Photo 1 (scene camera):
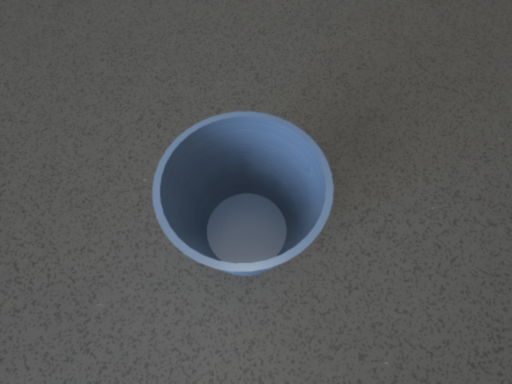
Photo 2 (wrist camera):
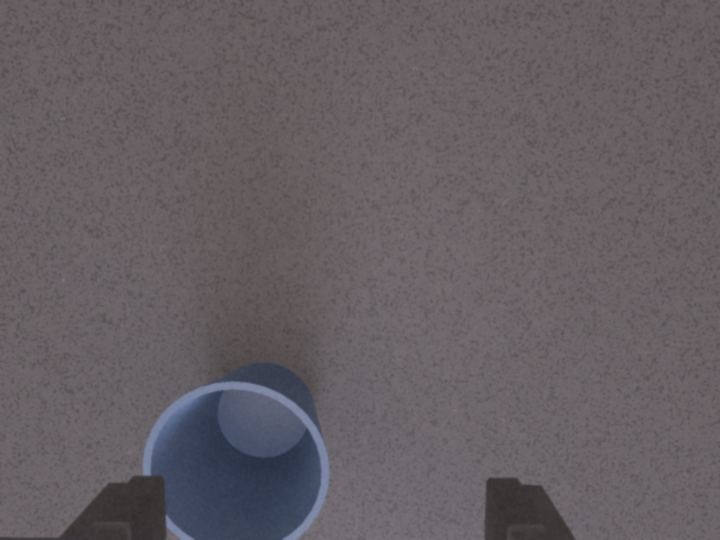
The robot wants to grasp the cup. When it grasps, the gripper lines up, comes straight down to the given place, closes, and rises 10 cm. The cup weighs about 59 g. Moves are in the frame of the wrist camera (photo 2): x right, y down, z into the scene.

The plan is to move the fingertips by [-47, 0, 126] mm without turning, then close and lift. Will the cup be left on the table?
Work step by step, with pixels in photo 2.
Open fingertips: [163, 396] and [334, 397]
Their height above the table: 37 mm
Way in: clear.
The fingers overlap it by 33 mm from their tips.
Width at the pads: 77 mm
Once gripped, the pads press on it about 20° from head-on.
Weight: about 59 g
Center of mass: [253, 435], 24 mm horizontally from the middle of where it's gripped
The pads can hold that.
Answer: No.
